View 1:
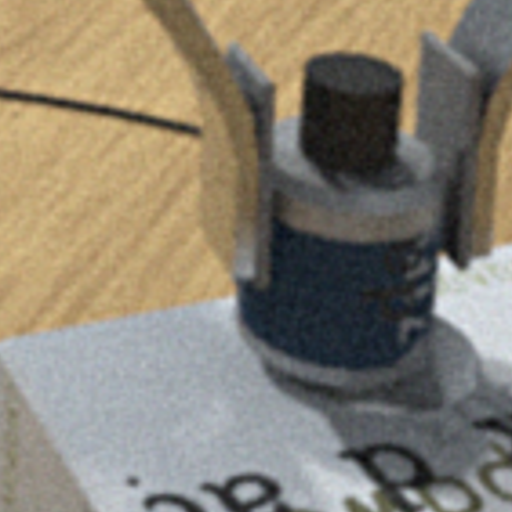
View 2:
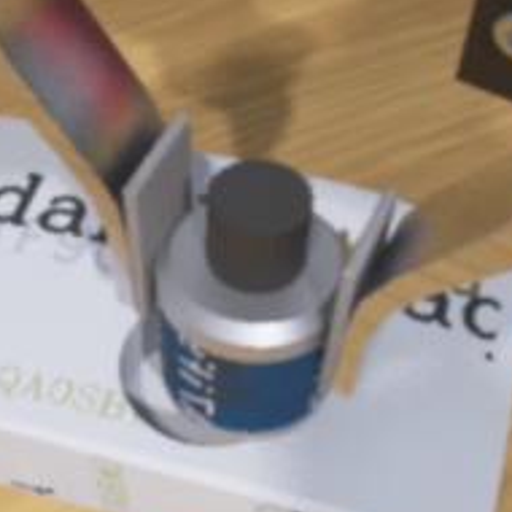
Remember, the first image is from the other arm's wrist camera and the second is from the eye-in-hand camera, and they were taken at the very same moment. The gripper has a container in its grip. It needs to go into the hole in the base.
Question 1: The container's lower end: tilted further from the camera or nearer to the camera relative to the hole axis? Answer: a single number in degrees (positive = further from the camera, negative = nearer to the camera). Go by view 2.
-2

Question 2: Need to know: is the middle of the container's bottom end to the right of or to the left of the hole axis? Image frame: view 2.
right

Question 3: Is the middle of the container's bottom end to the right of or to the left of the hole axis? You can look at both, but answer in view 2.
right

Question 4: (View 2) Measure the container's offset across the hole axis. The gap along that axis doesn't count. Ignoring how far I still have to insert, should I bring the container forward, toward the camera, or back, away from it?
I should bring it back.

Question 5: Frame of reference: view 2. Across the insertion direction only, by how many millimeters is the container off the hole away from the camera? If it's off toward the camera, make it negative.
-2 mm
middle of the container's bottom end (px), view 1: (330, 340)
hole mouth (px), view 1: (371, 348)
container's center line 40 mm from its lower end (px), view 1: (352, 82)
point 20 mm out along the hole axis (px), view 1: (379, 220)
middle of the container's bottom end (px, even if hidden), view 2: (246, 372)
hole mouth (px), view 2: (211, 364)
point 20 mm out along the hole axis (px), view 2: (212, 294)
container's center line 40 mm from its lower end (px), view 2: (259, 204)
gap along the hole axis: 2 mm
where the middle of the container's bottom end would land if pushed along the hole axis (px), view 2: (245, 379)
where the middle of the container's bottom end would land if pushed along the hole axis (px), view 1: (329, 352)
